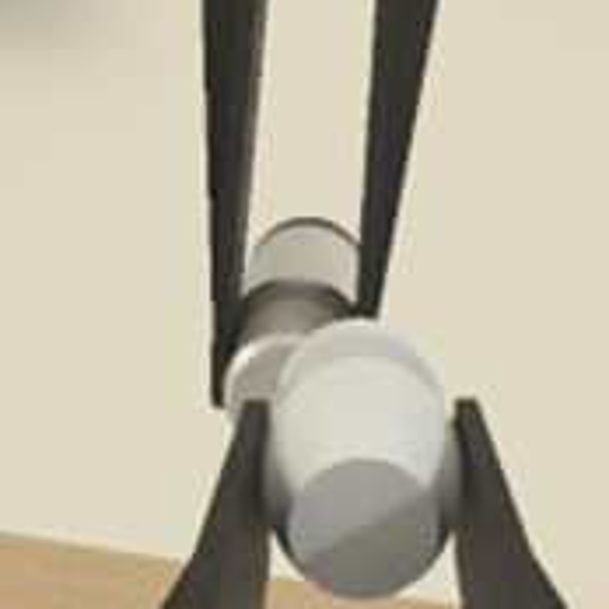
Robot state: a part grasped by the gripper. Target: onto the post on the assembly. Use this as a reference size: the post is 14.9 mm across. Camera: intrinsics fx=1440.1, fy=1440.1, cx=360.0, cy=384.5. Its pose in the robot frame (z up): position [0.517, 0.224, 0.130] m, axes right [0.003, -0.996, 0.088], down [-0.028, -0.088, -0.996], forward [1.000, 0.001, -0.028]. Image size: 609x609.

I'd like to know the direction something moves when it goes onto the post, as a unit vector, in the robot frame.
[0.98, 0.03, 0.22]

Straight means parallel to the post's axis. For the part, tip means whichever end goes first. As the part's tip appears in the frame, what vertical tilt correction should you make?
Tip tilted up

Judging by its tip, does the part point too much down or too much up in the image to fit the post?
down

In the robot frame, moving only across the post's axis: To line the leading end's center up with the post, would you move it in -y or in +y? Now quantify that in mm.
8.5 mm +y

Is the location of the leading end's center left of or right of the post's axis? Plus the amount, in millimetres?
8.5 mm right
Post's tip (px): x=286, y=397
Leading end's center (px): x=359, y=399
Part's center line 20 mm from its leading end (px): x=360, y=443
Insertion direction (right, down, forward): [0.00, -0.25, 0.97]
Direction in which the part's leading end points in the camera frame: [-0.01, -0.21, 0.98]
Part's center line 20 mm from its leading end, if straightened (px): x=360, y=450
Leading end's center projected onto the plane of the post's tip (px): x=359, y=398
